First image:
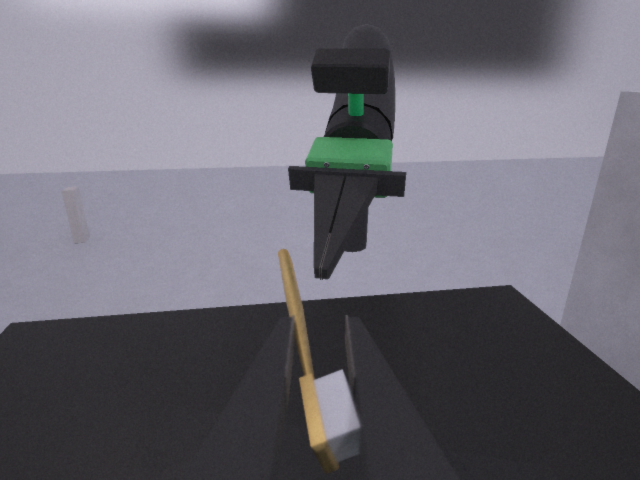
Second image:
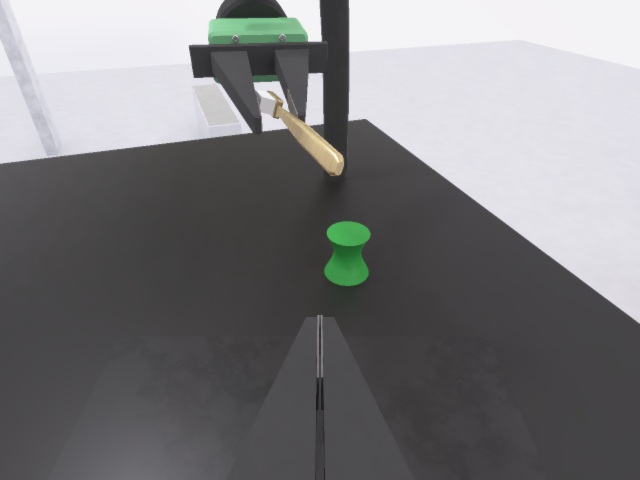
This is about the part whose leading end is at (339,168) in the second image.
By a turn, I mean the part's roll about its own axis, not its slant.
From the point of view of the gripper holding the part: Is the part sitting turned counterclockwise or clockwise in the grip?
Counterclockwise

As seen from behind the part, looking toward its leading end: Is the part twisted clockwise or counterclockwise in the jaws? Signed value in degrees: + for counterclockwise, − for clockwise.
19
